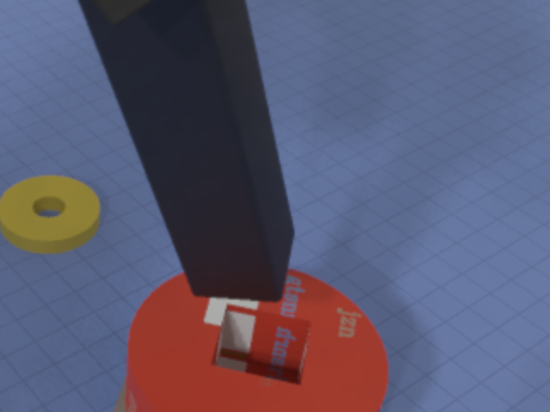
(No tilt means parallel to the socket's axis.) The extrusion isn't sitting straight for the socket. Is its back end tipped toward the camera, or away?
Toward

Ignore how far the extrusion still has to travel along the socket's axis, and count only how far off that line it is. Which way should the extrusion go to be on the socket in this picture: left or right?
right

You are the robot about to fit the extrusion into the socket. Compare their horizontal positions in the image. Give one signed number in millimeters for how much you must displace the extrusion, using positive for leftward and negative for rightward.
-7 mm

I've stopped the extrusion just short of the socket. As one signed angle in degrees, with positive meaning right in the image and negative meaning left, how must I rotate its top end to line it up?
14°
